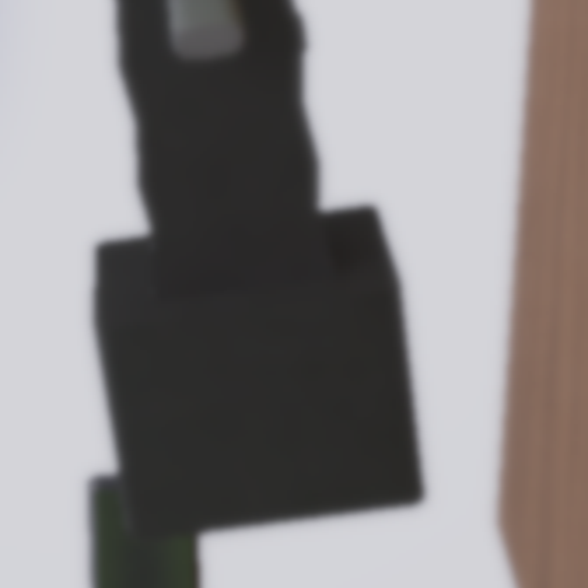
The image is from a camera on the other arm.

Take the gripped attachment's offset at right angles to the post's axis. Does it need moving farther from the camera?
Yes.
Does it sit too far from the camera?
No.
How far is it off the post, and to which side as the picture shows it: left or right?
7.1 mm to the right
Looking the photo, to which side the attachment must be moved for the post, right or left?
Left
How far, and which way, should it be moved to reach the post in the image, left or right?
7.1 mm left
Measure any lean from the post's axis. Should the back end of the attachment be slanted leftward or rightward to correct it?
It should be slanted rightward.
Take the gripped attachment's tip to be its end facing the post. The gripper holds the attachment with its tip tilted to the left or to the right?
The tip is tilted to the right.
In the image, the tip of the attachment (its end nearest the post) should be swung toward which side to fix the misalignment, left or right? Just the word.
left
